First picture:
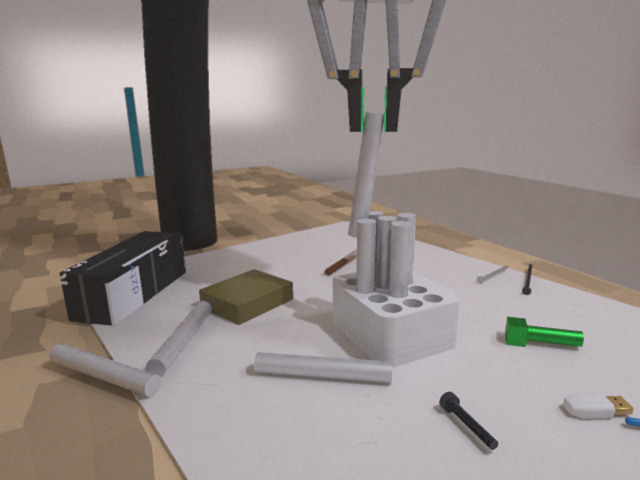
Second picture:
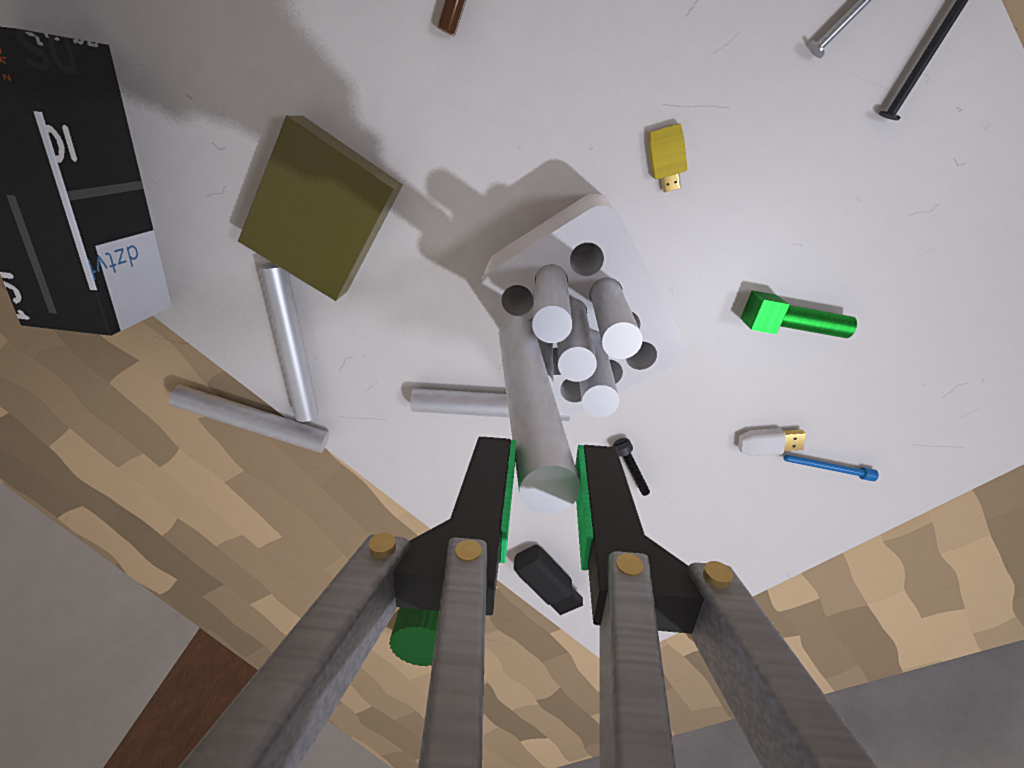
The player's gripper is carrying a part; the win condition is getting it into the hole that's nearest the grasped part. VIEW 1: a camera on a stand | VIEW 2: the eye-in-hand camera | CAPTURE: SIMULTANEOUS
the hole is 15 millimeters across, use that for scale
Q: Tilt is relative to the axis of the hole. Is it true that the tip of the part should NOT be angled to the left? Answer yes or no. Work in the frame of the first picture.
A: yes
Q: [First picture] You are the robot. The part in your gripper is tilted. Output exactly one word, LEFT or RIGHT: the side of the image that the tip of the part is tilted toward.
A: LEFT
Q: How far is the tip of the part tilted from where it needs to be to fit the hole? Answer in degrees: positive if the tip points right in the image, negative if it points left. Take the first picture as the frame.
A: -8°
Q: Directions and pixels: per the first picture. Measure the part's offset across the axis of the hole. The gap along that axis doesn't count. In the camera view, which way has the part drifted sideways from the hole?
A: To the right
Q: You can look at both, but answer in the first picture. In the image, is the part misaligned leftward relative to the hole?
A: No
